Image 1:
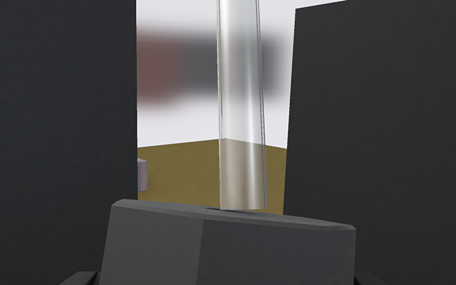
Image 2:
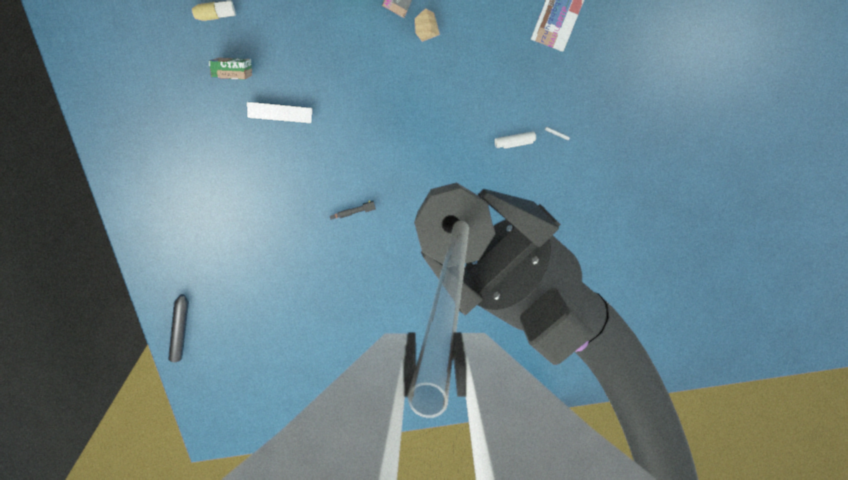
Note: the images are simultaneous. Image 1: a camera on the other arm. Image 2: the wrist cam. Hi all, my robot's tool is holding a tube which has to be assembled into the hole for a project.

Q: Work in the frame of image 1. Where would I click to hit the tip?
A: [244, 209]
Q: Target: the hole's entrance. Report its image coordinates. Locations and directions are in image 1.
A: [231, 210]
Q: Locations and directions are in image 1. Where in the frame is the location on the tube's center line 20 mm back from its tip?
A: [240, 107]
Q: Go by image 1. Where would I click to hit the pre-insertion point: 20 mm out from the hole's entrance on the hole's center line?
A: [241, 116]
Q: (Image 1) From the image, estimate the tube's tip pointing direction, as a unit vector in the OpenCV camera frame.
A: [0.02, 0.98, -0.17]
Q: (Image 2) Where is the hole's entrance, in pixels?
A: [450, 224]
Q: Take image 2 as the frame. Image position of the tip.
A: [461, 228]
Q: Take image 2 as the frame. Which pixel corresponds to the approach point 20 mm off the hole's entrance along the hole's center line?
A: [452, 229]
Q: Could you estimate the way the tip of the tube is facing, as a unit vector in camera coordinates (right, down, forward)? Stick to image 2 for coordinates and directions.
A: [0.12, -0.26, 0.96]
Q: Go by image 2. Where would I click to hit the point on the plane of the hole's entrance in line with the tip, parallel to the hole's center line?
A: [460, 228]
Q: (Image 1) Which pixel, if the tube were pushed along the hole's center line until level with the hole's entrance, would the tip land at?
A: [243, 213]
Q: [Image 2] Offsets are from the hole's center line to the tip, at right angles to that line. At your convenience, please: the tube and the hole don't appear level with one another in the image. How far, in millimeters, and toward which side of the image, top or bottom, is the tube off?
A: Toward the bottom, 2.4 mm
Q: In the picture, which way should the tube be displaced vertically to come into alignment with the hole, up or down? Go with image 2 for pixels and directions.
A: Up
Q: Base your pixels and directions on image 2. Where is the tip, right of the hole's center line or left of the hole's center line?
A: right
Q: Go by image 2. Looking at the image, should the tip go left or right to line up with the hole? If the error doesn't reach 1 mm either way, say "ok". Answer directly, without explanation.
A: left
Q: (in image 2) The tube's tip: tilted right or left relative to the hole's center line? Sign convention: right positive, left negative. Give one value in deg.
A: 6
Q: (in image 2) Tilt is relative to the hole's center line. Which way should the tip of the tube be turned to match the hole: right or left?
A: Left
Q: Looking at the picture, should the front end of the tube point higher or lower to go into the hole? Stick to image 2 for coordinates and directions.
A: lower
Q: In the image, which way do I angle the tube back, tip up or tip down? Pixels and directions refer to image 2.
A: Tip down
